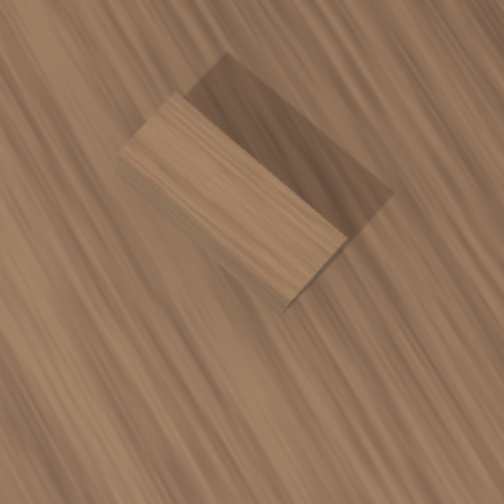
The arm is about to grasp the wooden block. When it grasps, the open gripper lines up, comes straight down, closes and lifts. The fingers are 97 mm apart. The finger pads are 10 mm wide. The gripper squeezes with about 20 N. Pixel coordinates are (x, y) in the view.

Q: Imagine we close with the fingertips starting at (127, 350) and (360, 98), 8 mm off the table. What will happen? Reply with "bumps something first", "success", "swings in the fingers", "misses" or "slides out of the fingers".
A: success
